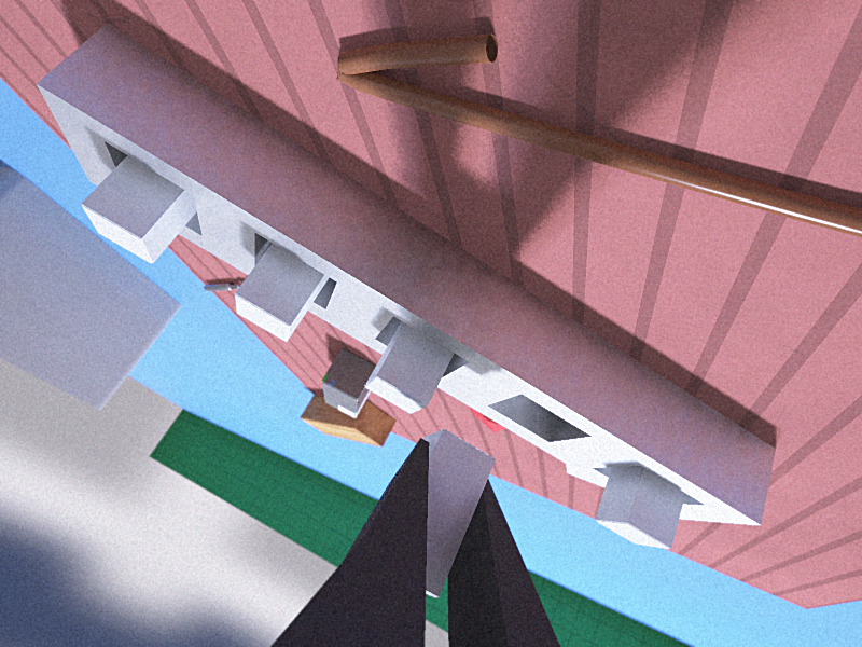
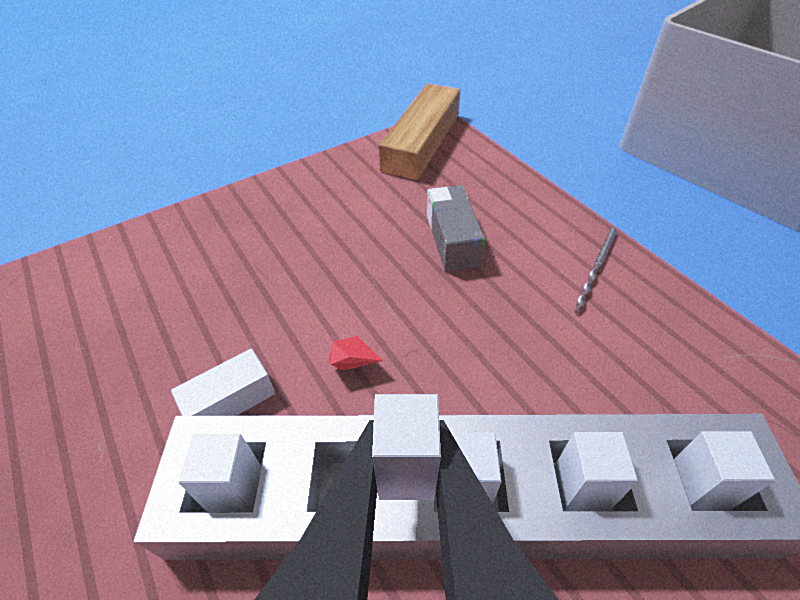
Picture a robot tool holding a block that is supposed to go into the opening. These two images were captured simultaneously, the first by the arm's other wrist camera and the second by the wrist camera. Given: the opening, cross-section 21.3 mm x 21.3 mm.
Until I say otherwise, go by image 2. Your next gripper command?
Tilt the block's tail end 2.8 degrees away from the camera, pivoting on its leading end. Move the block 17 mm left and 10 mm away from the camera. Then push it straight in.
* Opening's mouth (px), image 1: (536, 420)
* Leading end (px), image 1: (458, 446)
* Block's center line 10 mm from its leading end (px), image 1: (440, 486)
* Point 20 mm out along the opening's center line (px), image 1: (507, 491)
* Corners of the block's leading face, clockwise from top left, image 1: (424, 435), (444, 427), (496, 458), (471, 463)
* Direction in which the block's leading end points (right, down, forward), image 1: [0.43, -0.79, 0.44]
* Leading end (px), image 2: (406, 472)
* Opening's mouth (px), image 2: (346, 475)
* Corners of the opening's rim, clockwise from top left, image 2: (315, 441), (383, 441), (380, 512), (306, 512)
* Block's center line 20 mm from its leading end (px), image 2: (406, 443)
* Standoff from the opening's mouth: 18 mm
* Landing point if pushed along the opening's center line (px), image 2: (407, 495)
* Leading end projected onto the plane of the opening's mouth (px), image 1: (488, 381)
